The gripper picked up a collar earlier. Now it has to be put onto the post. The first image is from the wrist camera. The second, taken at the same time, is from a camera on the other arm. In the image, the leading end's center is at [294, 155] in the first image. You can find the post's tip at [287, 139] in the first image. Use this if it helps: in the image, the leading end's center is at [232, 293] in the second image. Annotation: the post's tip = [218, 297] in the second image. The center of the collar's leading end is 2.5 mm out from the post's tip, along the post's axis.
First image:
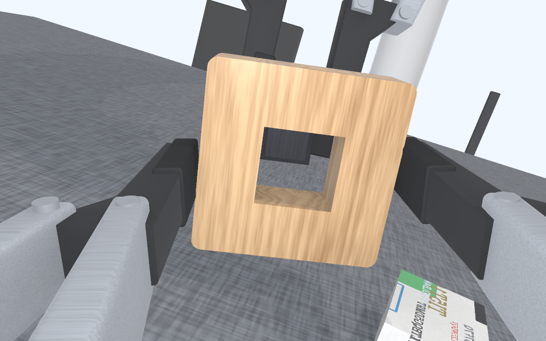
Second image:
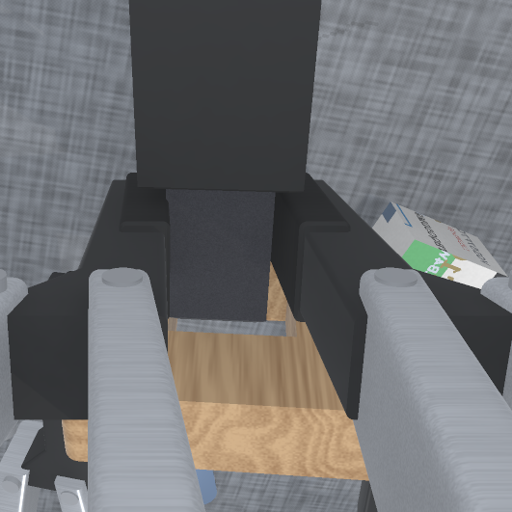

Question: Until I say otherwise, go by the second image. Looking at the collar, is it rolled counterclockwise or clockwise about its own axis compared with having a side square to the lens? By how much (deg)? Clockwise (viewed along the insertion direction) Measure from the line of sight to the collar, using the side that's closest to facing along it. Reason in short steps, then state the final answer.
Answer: Across its leading end, its midline runs from [85, 287] to [386, 300]
Square to the camera, that would run from [85, 286] to [386, 300]
So it's rolled about 0°
Final answer: 0°

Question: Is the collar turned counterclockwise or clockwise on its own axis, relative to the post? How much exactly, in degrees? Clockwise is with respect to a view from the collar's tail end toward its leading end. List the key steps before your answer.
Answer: Across its leading end, its midline runs from [85, 287] to [386, 300]
Matched to the post, that would run from [85, 287] to [386, 300]
So it's rolled about 0°
Final answer: 0°

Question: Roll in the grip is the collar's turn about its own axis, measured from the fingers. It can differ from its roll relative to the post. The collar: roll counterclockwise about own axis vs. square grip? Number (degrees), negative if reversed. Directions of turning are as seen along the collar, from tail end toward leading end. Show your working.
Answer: Across its leading end, its midline runs from [85, 287] to [386, 300]
Square in the fingers, that would run from [90, 275] to [387, 313]
So it's rolled about 8° clockwise
Final answer: -8

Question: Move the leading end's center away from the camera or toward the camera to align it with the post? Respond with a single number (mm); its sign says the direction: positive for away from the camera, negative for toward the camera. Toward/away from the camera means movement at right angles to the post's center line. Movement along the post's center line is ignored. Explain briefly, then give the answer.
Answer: The second image: leading end at [232, 293], post at [218, 297]
The first image: leading end at [294, 155], post at [287, 139]
Let g be the gap along the axis, d the offset away from the second image's camera, and s the offset to the right in the second image
s ≈ 2.6 mm
In the second image it looks -0.8 mm out along the axis: 0.78 g - 0.62 d + 0.01 s = -0.8
In the first image it looks 5.6 mm out along the axis: 0.26 g + 0.89 d + 0.38 s = 5.6
Solving: g = 2.5 mm, d = 4.5 mm
Final answer: -4.5
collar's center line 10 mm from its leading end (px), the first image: [296, 164]
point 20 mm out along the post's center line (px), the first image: [292, 156]
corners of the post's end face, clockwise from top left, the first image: [270, 116], [311, 121], [304, 161], [264, 156]
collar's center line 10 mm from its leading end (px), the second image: [231, 333]
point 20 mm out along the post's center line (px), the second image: [216, 375]
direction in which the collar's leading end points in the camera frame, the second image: [-0.03, -0.84, -0.54]
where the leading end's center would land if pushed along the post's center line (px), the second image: [232, 283]
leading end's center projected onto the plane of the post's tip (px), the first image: [293, 153]
